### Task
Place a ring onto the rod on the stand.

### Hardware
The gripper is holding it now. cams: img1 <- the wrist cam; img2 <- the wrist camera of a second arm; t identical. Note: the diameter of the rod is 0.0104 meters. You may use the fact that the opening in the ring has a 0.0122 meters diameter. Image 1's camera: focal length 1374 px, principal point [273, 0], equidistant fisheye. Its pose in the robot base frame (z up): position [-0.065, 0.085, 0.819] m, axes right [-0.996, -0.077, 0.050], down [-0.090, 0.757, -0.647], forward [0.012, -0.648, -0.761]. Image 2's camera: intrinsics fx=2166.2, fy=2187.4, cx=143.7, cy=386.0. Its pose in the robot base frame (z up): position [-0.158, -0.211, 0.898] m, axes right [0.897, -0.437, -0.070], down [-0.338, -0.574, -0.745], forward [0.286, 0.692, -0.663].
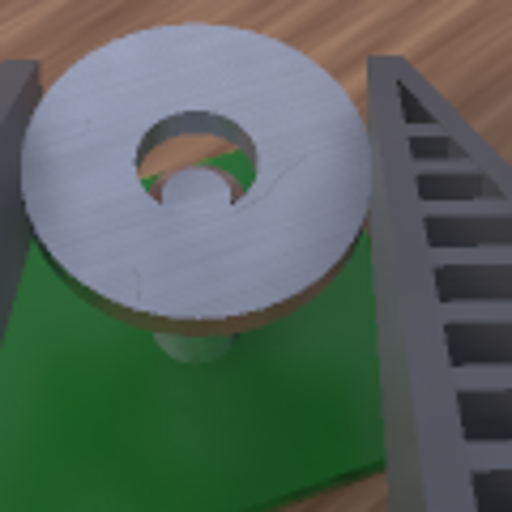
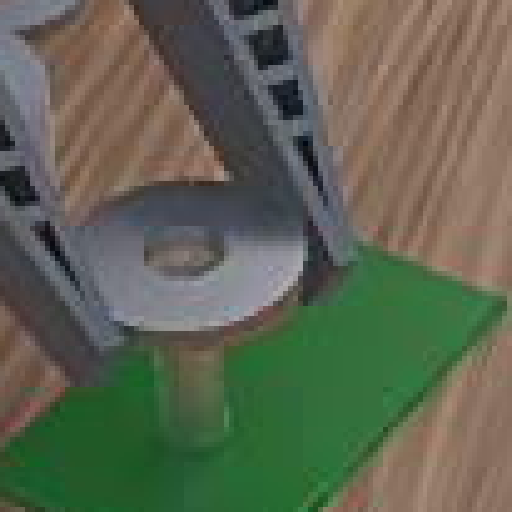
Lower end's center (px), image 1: [196, 182]
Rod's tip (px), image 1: [196, 197]
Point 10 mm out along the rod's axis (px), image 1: [197, 141]
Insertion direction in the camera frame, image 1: [-0.05, 0.65, 0.76]
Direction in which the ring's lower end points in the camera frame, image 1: [-0.05, 0.65, 0.76]
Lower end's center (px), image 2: [185, 273]
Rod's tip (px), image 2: [183, 278]
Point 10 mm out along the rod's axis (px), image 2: [179, 223]
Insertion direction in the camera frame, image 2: [0.07, 0.75, 0.66]
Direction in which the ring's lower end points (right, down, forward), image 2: [0.07, 0.75, 0.66]
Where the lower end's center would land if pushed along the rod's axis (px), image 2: [186, 281]
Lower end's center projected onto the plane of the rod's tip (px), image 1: [196, 190]
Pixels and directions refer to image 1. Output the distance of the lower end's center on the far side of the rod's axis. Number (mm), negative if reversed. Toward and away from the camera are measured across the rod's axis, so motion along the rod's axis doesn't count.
1
